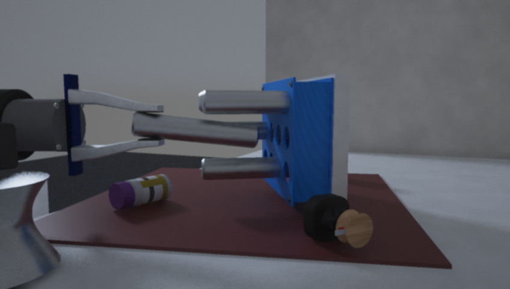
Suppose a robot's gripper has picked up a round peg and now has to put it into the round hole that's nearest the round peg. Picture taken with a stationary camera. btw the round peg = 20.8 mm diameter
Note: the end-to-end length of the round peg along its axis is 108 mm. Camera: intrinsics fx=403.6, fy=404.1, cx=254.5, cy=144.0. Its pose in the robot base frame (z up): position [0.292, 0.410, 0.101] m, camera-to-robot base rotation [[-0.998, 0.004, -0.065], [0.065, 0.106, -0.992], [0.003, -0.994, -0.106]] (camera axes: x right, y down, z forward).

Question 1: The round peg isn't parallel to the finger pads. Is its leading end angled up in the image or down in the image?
down

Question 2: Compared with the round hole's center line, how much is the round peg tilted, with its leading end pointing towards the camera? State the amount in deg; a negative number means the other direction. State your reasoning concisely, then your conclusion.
If it were straight, the round peg would be seen about 80° from end-on
It's seen about 76° from end-on
Its tail end leans 80 - 76 = 4° closer to the camera, so its leading end points farther from the camera
Answer: -4

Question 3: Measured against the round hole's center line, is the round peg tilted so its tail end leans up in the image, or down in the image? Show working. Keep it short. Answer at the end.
Leading end at (256, 137)
50 mm back along its center line: (201, 131)
If it were straight, that would be at (200, 137)
The difference has a component of 6.6 px up in the image
At about 1.14 px/mm, that's 6.6 / 1.14 = 5.8 mm
Its tail end leans asin(5.8 / 50) = 7° that way, so its leading end points down in the image
Answer: up

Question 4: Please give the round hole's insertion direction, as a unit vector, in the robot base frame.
[-0.99, -0.11, 0.00]

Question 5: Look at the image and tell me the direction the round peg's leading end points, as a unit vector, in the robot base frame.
[-0.98, -0.16, -0.12]
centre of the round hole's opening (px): (286, 138)
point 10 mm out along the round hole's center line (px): (275, 138)
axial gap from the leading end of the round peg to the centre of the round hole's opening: 26.2 mm
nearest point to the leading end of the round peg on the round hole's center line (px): (257, 138)
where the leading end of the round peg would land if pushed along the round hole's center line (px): (284, 136)
